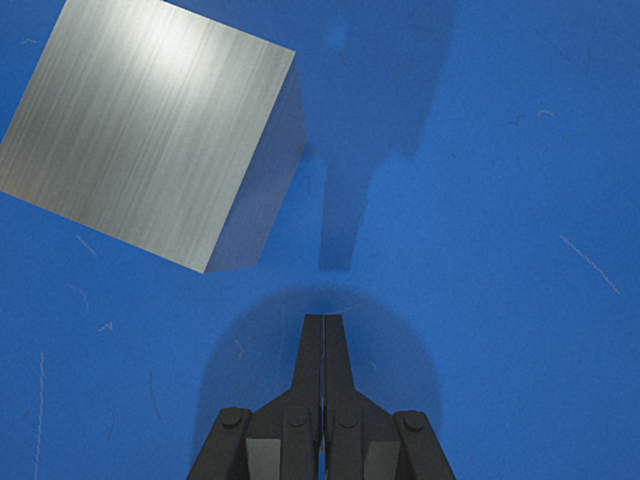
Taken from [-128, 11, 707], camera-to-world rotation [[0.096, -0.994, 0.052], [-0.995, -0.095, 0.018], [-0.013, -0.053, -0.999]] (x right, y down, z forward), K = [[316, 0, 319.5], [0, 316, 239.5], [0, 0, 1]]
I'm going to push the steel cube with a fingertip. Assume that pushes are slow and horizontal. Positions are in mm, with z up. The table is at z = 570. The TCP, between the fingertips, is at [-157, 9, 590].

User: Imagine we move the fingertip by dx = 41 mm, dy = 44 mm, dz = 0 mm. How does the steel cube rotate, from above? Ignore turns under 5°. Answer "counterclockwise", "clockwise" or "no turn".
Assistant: clockwise

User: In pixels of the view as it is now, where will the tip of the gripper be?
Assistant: [216, 212]
